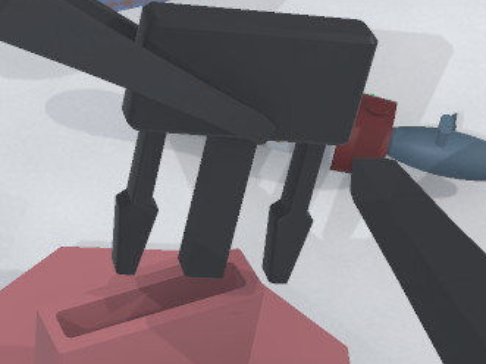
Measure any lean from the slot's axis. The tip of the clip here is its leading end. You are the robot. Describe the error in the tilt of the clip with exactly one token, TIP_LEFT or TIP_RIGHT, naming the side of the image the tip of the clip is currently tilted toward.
TIP_LEFT
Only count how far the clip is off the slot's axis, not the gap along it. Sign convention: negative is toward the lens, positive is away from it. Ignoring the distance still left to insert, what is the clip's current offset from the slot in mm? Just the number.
4
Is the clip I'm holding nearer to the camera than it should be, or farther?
It's farther than it should be.
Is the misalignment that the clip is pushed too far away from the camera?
Yes
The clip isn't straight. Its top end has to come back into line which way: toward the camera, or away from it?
toward
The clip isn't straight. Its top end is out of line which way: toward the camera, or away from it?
away
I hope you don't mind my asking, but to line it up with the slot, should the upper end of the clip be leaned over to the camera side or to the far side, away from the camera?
Camera side
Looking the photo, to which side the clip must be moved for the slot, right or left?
Left
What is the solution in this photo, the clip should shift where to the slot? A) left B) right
A
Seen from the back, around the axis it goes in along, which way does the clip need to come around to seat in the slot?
Counterclockwise
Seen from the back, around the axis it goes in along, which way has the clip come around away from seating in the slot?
Clockwise
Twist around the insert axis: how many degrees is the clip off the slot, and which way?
16°, clockwise
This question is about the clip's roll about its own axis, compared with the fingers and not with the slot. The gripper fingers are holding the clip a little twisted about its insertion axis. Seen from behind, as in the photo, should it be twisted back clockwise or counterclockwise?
Counterclockwise
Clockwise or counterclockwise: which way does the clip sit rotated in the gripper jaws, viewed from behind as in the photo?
Clockwise
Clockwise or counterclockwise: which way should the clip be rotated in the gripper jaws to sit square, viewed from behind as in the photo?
Counterclockwise
